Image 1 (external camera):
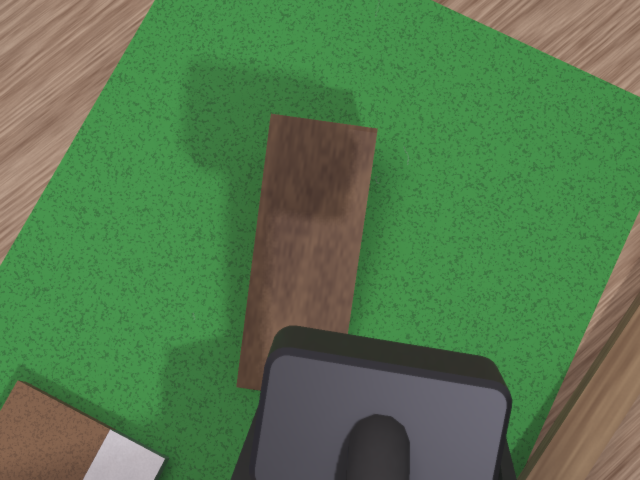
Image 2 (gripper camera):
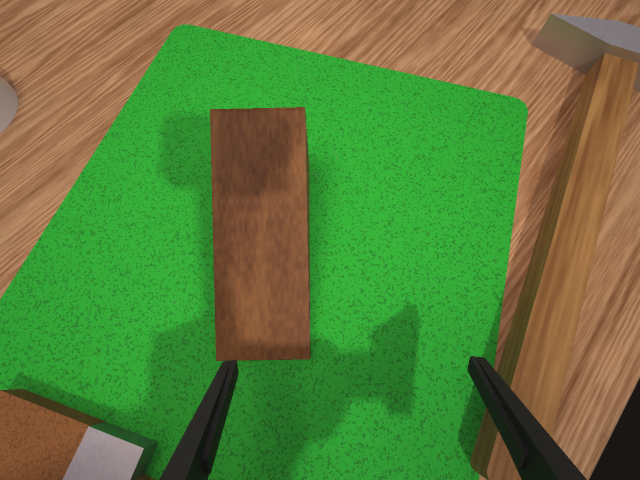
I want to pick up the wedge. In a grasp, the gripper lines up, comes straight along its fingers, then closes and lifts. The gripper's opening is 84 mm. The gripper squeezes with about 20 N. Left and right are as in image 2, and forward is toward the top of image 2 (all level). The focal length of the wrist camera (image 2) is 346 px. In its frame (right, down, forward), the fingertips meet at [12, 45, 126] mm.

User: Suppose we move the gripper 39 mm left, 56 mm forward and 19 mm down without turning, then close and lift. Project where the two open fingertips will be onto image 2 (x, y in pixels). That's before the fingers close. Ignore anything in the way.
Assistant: [176, 240] and [353, 237]

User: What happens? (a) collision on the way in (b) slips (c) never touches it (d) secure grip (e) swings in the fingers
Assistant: d

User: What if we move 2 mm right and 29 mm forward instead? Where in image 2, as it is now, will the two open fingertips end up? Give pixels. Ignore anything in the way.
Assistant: [249, 287] and [462, 283]

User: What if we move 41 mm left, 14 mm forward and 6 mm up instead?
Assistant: [124, 326] and [354, 322]
